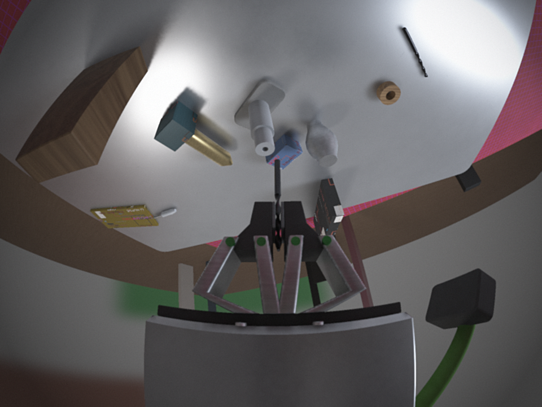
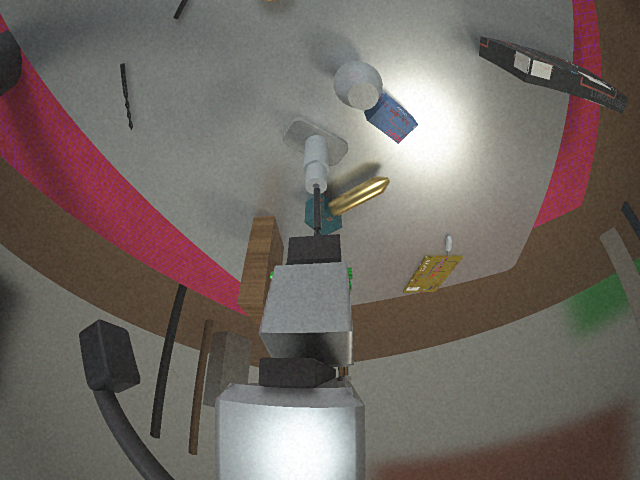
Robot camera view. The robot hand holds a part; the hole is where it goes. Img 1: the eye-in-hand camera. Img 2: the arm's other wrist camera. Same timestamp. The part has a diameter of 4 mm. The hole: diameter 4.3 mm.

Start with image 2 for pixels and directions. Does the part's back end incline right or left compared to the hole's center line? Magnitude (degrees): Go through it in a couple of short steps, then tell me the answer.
Leading end at (316, 189)
30 mm back along its center line: (317, 232)
If it were straight, that would be at (316, 228)
The difference has a component of 1.2 px right
At about 1.96 px/mm, that's 1.2 / 1.96 = 0.6 mm
Its back end leans asin(0.6 / 30) = 1° that way, so its leading end points left
Answer: right, 1°
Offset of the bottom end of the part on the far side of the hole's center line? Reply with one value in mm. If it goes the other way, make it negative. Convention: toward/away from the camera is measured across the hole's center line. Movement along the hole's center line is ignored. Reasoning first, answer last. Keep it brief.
Image 2: leading end at (316, 189), hole at (316, 186)
Image 1: leading end at (277, 160), hole at (265, 149)
Let g be the gap along the axis, d the offset away from image 2's camera, and s the offset to the right in image 2
s ≈ 0.5 mm
In image 2 it looks 1.6 mm out along the axis: 0.65 g + 0.76 d = 1.6
In image 1 it looks 6.9 mm across the axis (right is positive): -0.99 d - 0.17 s = 6.9
Solving: g = 10.7 mm, d = -7.1 mm
Answer: -7.1
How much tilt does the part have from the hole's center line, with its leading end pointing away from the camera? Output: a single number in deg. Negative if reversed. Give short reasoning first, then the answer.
If it were straight, the part would be seen about 41° from end-on
It's seen about 49° from end-on
Its back end leans 49 - 41 = 8° away from the camera, so its leading end points toward the camera
Answer: -8
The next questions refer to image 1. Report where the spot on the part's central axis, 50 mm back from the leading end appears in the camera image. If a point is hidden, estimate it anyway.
(278, 229)
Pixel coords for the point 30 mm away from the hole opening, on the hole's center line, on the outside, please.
(270, 183)
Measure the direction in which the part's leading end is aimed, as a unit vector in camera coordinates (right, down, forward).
[-0.01, -0.86, 0.50]
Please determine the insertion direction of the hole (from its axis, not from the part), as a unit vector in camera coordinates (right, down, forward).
[-0.14, -0.85, 0.50]
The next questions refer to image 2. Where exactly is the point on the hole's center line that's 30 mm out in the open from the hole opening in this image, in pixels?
(315, 221)
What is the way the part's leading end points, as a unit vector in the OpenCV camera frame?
[-0.01, -0.86, 0.50]
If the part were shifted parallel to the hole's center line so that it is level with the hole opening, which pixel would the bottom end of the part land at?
(316, 177)
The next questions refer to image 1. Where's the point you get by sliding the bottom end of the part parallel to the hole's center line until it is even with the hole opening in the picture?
(275, 149)
